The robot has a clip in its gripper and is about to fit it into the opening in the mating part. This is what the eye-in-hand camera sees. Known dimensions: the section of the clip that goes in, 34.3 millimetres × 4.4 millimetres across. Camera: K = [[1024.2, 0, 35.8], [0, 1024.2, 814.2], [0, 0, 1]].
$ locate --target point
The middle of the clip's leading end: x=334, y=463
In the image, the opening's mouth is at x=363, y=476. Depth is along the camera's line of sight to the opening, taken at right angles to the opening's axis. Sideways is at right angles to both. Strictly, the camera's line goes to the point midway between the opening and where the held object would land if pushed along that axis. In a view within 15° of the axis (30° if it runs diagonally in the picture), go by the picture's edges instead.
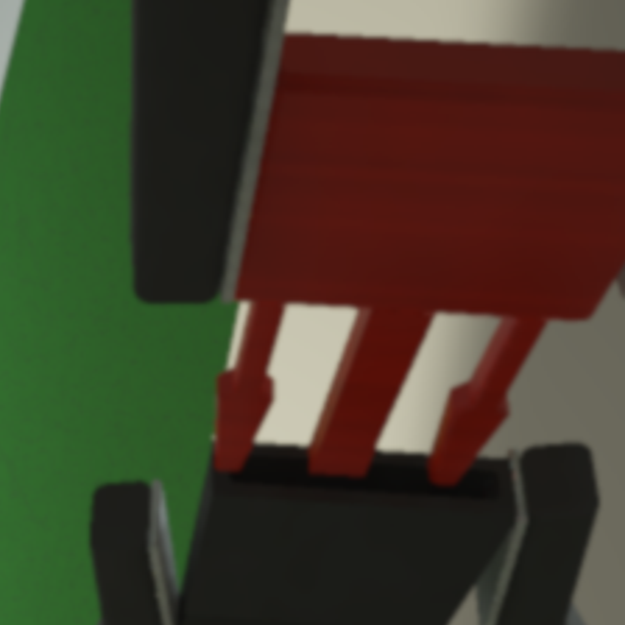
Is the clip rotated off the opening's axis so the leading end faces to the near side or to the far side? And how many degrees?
far side, 1 deg

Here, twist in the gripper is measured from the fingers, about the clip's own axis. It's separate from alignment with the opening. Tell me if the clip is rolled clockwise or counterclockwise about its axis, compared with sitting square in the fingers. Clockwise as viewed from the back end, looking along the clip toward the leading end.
clockwise

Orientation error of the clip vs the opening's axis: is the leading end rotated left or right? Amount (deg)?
left, 1 deg
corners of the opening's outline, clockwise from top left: x=229, y=452, x=497, y=470, x=501, y=500, x=229, y=482
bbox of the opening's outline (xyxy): [229, 452, 501, 500]
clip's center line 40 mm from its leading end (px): x=456, y=161
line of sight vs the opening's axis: 44 deg
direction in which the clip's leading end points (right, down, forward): [-0.01, 0.38, 0.93]
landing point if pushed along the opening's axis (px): x=330, y=475
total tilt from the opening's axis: 1 deg
